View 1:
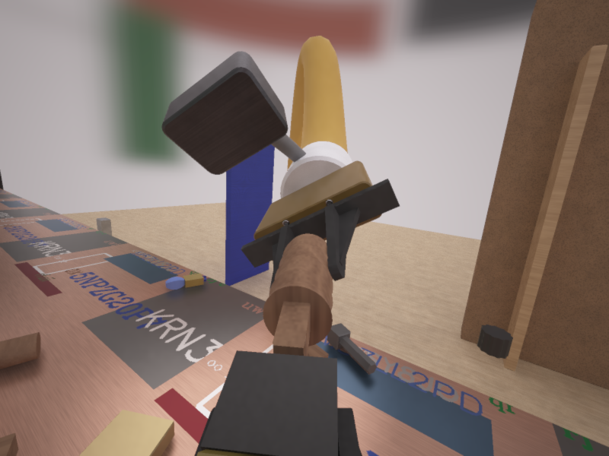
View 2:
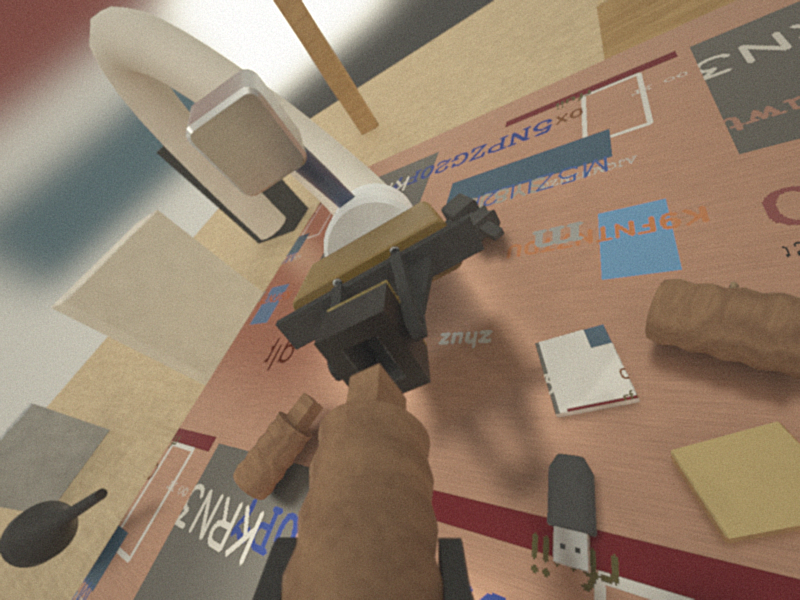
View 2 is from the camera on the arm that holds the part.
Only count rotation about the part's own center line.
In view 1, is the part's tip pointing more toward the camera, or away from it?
toward
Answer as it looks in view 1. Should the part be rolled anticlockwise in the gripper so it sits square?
yes
